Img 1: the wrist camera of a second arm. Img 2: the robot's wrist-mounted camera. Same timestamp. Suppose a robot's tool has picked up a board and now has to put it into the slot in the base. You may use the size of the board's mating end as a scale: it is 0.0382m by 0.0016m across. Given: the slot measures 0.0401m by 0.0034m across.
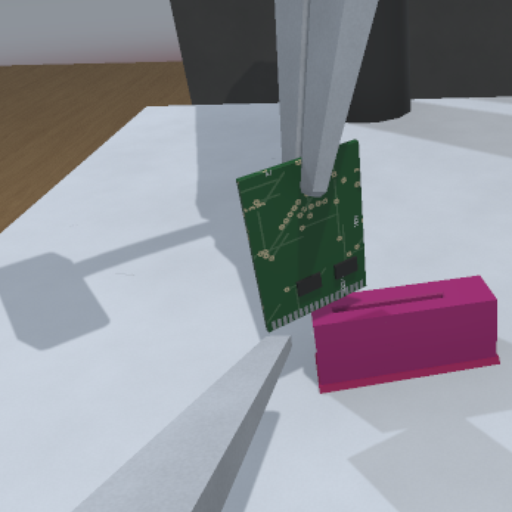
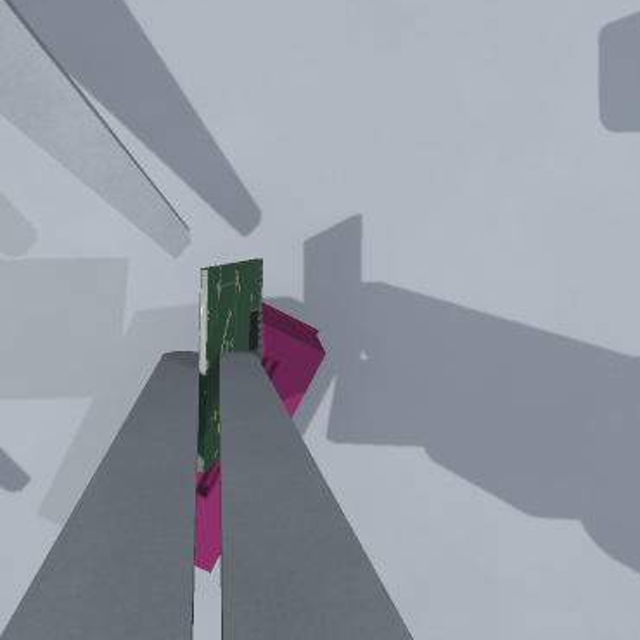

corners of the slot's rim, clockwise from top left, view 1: (333, 307), (441, 292), (444, 296), (334, 312)
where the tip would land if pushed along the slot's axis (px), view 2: (257, 331)
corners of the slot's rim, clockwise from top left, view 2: (264, 357), (276, 363), (206, 499), (194, 493)
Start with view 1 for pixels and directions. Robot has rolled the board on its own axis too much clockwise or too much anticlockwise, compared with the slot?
anticlockwise
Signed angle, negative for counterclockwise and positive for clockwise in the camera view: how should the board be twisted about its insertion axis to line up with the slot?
26°
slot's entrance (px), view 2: (234, 429)
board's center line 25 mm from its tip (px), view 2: (237, 349)
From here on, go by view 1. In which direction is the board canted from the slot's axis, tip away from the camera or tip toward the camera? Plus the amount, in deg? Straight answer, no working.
15° away
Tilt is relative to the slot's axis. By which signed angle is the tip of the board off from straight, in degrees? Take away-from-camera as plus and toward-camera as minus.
+15°
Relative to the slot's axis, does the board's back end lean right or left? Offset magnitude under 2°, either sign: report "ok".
ok
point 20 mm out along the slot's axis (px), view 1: (385, 251)
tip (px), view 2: (258, 336)
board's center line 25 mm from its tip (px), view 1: (311, 249)
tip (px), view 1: (318, 307)
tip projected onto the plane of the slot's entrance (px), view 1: (320, 320)
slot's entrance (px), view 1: (389, 302)
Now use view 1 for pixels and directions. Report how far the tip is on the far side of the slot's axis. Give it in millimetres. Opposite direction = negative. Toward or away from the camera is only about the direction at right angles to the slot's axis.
-8.1
